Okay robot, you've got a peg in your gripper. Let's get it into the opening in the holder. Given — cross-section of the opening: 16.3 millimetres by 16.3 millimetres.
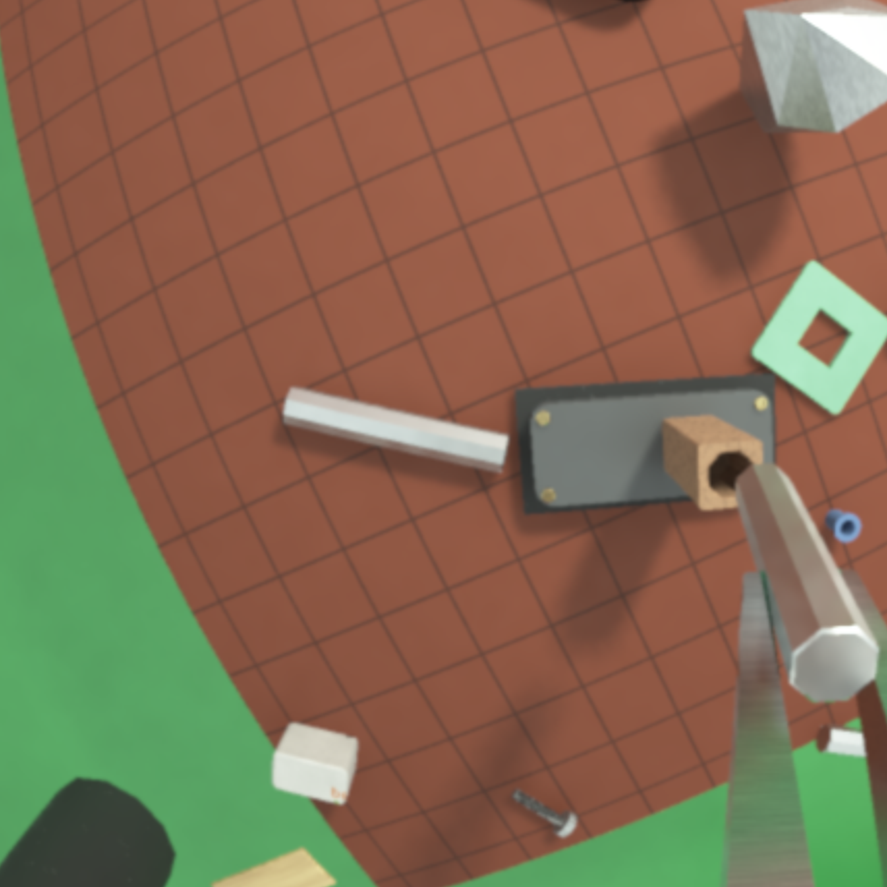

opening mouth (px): (731, 475)
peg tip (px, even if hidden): (762, 488)
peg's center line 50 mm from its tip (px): (790, 557)
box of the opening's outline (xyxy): [708, 451, 754, 498]
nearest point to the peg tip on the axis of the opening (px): (762, 499)
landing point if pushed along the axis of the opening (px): (730, 465)
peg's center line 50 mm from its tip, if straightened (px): (827, 535)

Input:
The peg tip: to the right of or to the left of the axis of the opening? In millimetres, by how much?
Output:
left, 0.4 mm

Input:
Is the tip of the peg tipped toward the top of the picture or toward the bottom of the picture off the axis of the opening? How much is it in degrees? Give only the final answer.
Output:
up, 6°

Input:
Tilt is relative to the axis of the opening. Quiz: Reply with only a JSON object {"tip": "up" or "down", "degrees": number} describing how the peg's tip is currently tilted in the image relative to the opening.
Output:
{"tip": "up", "degrees": 6}

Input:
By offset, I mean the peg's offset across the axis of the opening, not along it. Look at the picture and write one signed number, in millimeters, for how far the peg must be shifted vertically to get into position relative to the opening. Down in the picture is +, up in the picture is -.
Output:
+3.3 mm

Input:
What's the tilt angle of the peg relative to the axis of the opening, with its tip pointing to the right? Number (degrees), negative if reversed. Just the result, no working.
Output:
+10

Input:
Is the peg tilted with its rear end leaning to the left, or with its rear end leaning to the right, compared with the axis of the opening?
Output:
left
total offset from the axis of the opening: 3.3 mm
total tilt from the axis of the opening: 12°
